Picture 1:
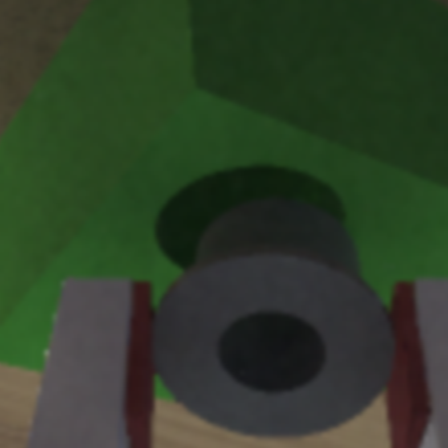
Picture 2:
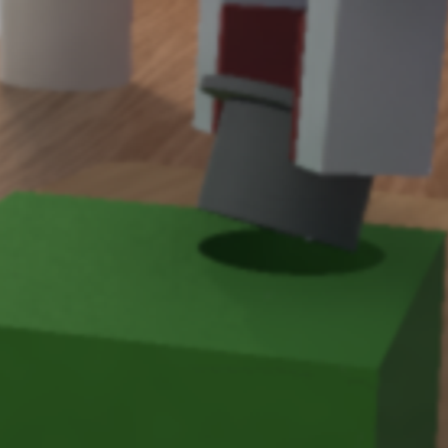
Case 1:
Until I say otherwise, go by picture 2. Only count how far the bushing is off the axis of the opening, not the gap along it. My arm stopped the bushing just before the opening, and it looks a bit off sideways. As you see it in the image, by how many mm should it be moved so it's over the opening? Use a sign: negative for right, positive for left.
-2.5 mm
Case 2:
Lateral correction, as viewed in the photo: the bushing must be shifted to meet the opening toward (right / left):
Right
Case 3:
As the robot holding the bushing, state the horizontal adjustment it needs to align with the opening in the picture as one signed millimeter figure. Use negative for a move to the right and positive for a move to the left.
-2.5 mm
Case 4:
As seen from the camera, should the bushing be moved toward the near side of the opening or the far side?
far
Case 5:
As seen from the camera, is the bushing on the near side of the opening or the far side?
near
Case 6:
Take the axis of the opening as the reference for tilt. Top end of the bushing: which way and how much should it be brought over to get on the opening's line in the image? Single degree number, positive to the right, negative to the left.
-12.9°
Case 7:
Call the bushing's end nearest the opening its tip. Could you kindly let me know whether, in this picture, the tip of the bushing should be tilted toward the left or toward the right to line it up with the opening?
The tip should be tilted toward the right.
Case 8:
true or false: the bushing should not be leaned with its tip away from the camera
false
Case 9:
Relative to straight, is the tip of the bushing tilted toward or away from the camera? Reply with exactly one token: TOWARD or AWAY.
TOWARD
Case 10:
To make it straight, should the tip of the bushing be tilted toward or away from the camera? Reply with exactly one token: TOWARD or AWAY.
AWAY
